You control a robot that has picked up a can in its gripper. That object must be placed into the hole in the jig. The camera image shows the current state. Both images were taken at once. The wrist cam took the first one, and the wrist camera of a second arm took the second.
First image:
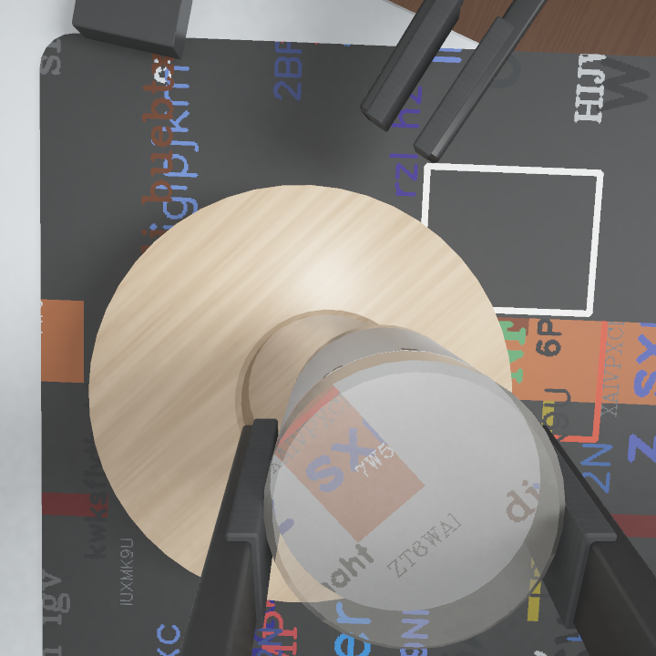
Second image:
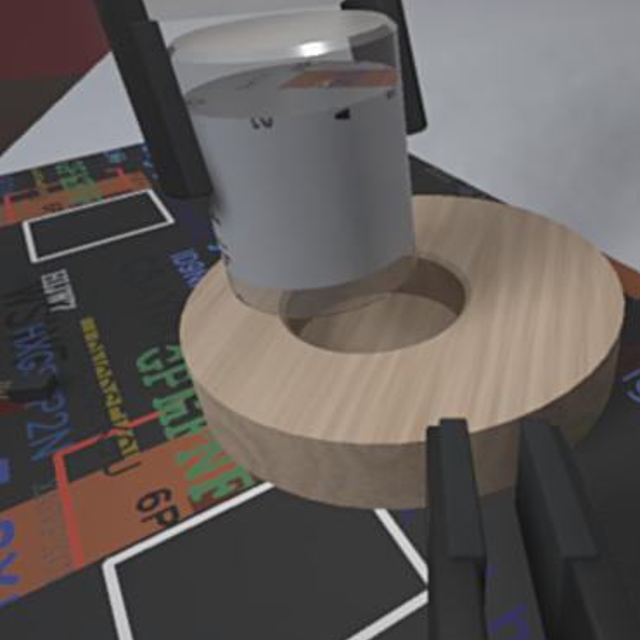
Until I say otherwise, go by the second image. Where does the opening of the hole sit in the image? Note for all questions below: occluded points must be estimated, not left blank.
(374, 294)
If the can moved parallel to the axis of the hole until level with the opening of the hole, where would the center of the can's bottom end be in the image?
(332, 311)
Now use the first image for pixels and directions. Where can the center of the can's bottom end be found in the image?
(379, 414)
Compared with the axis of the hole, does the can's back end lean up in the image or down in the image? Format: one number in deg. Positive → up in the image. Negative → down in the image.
-1
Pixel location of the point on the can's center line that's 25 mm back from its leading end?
(388, 437)
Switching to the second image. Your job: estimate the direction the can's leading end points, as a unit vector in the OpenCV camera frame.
[0.08, 0.83, 0.55]
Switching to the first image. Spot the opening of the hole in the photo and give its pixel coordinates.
(328, 403)
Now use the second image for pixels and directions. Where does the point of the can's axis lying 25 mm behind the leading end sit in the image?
(312, 199)
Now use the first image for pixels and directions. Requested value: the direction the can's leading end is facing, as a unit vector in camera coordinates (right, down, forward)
[0.00, -0.11, 0.99]
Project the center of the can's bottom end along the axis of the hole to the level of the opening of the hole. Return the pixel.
(375, 403)
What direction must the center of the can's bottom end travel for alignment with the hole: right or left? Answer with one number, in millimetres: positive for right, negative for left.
-17
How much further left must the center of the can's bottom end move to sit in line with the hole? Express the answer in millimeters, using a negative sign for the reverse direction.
17
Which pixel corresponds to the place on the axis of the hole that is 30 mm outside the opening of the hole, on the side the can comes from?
(328, 424)
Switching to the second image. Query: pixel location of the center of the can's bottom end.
(325, 269)
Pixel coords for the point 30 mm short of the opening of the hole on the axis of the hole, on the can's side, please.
(365, 218)
